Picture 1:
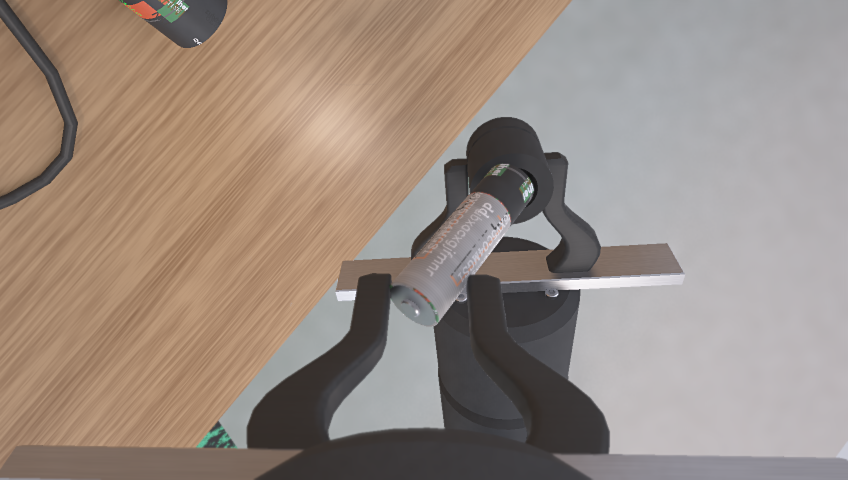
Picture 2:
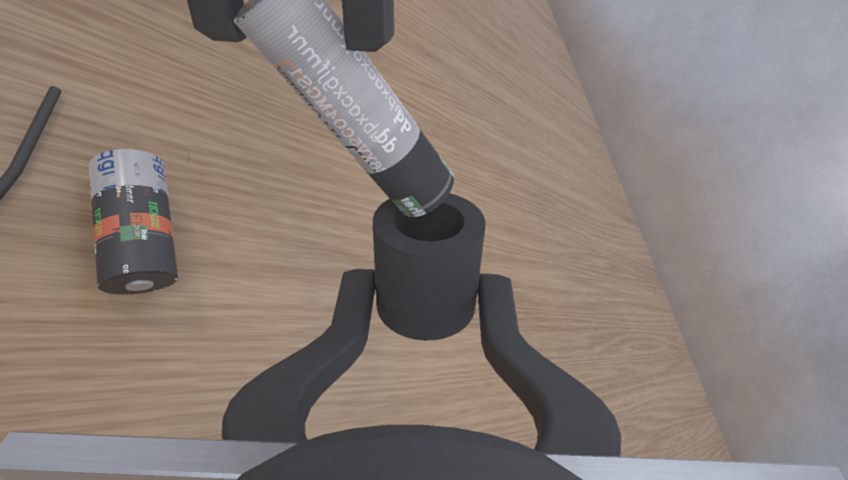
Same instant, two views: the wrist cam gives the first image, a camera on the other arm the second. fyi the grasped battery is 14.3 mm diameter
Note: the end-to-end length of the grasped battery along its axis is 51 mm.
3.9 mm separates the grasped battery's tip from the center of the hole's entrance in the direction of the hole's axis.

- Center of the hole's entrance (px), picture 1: [511, 190]
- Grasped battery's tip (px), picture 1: [511, 184]
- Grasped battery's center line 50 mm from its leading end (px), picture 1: [412, 306]
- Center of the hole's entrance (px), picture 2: [429, 219]
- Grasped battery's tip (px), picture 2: [427, 193]
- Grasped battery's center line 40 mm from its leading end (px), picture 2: [306, 42]
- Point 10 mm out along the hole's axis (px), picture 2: [430, 180]
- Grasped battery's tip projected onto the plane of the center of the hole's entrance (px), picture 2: [426, 207]
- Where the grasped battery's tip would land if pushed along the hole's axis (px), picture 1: [509, 177]
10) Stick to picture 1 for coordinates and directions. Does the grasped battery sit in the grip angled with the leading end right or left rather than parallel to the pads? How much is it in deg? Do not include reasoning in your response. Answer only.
Right, 33°
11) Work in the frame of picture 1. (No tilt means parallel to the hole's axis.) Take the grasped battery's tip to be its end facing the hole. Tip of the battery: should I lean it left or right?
Left.
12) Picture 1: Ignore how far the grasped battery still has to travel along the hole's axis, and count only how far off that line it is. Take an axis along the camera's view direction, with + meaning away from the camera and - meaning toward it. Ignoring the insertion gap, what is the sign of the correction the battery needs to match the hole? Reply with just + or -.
+
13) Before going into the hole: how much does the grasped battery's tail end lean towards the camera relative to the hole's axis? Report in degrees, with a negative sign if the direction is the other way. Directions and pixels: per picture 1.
-1
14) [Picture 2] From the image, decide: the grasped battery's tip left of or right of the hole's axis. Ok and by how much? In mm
Left, 1 mm
